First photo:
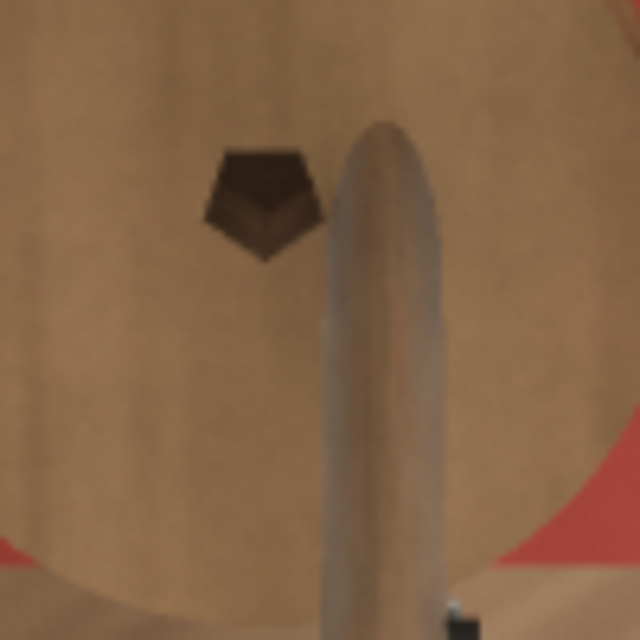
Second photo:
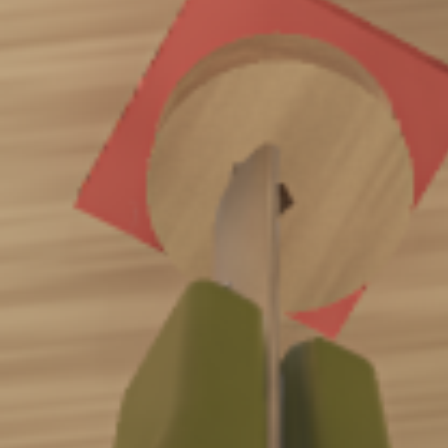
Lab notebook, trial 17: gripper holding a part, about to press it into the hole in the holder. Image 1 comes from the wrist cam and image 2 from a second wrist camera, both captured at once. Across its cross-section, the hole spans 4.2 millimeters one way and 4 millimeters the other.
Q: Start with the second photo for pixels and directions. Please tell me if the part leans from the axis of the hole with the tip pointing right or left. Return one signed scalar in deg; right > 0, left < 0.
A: 0
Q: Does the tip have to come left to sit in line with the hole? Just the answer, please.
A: no
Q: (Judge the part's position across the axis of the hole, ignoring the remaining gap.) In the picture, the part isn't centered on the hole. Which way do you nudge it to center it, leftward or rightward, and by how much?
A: Rightward, 3 mm
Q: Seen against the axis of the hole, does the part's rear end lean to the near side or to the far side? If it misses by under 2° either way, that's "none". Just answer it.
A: none
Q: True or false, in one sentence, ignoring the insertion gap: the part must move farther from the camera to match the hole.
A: True, it must move farther from the camera.
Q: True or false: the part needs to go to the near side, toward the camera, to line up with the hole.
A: False
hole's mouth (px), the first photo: (264, 201)
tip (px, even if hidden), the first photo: (383, 237)
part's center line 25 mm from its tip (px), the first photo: (383, 540)
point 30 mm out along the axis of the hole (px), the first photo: (229, 572)
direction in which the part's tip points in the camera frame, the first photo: [0.00, -0.18, 0.98]
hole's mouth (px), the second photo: (274, 199)
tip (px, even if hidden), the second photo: (245, 173)
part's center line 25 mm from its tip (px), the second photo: (245, 272)
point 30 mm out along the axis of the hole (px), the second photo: (281, 332)
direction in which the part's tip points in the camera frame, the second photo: [0.00, -0.18, 0.98]
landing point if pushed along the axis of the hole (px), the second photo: (245, 172)
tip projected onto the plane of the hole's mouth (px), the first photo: (383, 236)
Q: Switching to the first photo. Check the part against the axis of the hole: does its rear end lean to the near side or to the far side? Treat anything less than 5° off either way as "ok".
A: ok
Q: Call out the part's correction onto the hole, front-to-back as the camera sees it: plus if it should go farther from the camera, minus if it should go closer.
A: -1 mm
